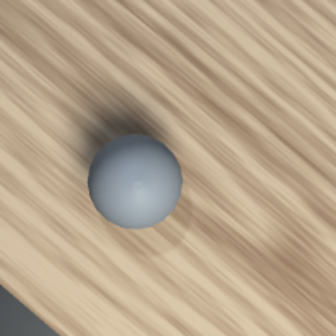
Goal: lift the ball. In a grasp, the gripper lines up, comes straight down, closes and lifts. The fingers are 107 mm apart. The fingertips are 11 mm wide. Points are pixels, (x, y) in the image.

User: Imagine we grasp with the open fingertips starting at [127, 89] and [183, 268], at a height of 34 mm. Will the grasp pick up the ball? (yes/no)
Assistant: yes
